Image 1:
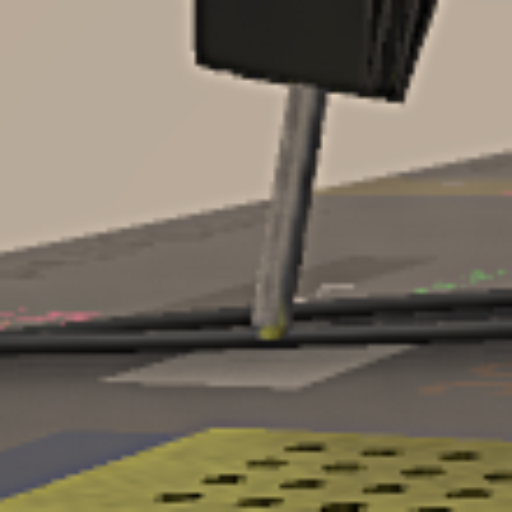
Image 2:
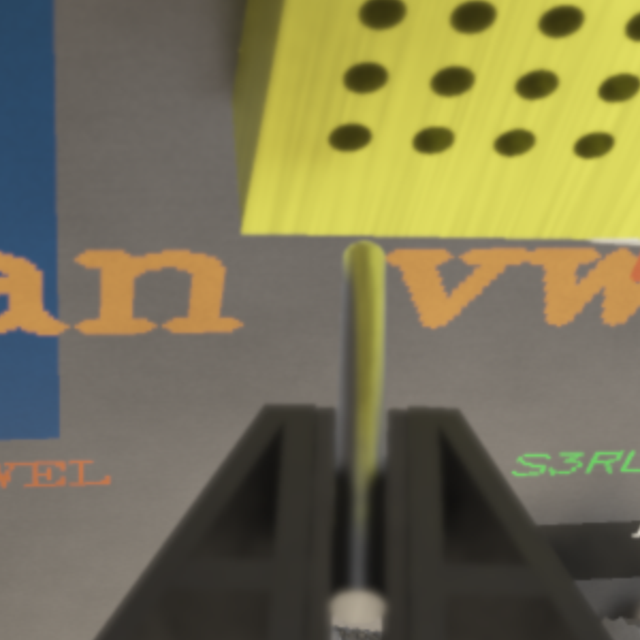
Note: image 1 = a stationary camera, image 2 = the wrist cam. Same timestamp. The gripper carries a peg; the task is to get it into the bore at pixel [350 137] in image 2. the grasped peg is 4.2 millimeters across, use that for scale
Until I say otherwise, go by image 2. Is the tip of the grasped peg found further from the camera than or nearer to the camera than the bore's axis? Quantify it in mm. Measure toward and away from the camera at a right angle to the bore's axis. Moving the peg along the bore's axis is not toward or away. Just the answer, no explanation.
Further, 3.5 mm
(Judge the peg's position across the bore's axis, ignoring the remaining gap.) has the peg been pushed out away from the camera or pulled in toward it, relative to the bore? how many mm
pushed out away from the camera, 3.5 mm
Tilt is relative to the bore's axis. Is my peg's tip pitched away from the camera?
Yes.
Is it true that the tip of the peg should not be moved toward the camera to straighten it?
No
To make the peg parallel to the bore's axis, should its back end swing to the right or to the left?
Right
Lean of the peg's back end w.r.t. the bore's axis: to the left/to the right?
Left
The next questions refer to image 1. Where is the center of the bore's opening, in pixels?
(306, 448)
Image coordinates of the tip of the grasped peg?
(268, 340)
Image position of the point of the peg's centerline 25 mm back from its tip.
(307, 98)
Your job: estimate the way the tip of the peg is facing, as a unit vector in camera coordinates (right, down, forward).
[-0.16, 0.98, 0.08]
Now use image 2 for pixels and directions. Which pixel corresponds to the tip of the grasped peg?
(364, 248)
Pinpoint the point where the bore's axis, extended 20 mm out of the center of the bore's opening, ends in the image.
(374, 301)
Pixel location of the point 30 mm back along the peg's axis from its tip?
(359, 506)
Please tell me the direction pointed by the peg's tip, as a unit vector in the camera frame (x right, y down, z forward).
[0.01, -0.62, 0.78]
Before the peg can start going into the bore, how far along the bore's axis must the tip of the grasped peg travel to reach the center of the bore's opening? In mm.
11.3 mm
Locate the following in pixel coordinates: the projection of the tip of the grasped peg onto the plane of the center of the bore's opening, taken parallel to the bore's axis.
(351, 160)
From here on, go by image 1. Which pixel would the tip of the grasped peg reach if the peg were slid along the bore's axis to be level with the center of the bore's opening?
(273, 448)
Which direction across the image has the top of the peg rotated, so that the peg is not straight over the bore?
Right
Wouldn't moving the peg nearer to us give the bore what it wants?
Yes
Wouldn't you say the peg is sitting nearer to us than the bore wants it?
No
